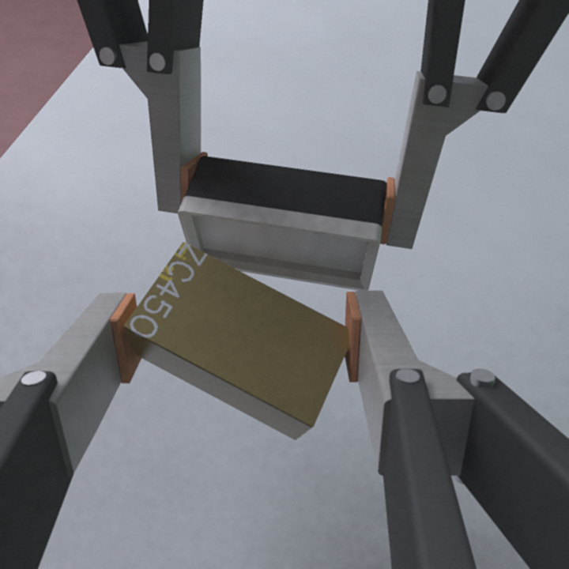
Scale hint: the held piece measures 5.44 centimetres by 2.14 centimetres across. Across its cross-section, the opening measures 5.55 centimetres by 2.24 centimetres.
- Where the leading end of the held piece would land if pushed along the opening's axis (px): [277, 248]
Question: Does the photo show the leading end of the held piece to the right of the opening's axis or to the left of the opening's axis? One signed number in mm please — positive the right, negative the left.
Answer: -1
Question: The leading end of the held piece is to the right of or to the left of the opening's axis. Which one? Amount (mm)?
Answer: 1 mm left
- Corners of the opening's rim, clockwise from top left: [189, 218], [367, 245], [359, 285], [200, 259]
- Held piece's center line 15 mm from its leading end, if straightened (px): [251, 345]
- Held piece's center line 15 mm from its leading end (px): [240, 342]
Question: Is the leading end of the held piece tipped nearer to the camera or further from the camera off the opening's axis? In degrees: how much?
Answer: 3° nearer
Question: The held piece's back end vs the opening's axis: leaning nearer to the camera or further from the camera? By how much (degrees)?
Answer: 3° further
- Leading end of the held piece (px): [263, 300]
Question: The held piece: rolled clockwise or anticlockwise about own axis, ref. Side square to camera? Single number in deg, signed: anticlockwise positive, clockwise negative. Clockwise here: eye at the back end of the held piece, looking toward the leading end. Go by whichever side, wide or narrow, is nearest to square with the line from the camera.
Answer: 4
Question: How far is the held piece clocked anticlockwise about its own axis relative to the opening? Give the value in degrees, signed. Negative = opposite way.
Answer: -12
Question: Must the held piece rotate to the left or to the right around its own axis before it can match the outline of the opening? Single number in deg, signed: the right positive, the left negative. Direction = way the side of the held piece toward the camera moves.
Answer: -12
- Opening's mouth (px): [277, 253]
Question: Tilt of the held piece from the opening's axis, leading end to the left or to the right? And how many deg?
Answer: 14° right
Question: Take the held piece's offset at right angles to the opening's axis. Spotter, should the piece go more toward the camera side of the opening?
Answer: No
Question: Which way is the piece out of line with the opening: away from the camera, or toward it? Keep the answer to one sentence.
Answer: It is out of line toward the camera.
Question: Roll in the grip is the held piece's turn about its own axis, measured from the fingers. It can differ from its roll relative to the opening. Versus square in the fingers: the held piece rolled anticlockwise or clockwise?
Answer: Clockwise
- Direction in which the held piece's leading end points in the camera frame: [0.43, -0.78, 0.46]
